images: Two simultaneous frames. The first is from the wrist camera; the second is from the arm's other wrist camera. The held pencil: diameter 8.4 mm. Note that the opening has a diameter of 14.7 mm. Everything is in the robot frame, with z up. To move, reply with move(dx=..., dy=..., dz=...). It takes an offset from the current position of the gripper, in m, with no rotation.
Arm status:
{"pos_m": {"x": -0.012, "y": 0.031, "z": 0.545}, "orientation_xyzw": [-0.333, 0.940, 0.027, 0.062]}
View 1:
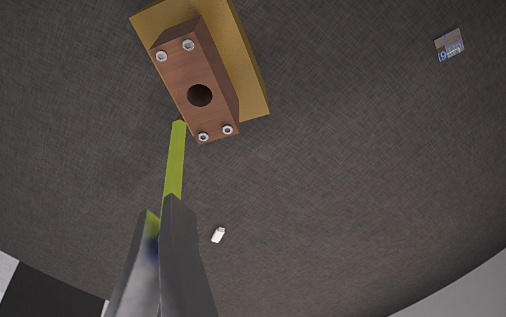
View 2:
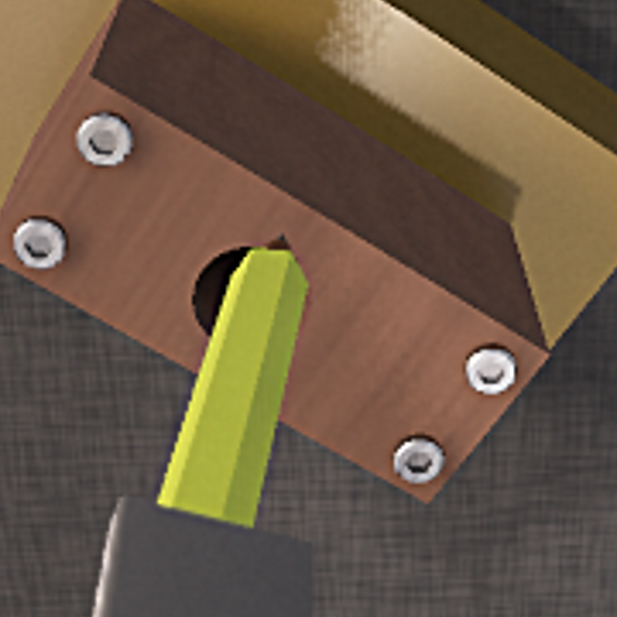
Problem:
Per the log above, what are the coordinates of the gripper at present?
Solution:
{"x": -0.012, "y": 0.031, "z": 0.545}
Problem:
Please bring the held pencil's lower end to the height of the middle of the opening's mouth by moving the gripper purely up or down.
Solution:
move(dx=0.000, dy=0.000, dz=-0.008)
